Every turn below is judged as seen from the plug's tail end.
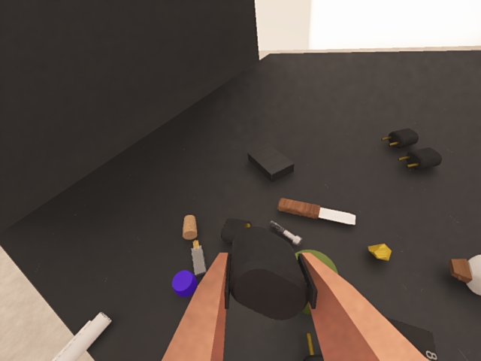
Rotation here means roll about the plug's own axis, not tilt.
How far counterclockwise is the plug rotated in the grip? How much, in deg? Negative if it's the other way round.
-31
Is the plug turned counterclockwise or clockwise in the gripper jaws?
clockwise
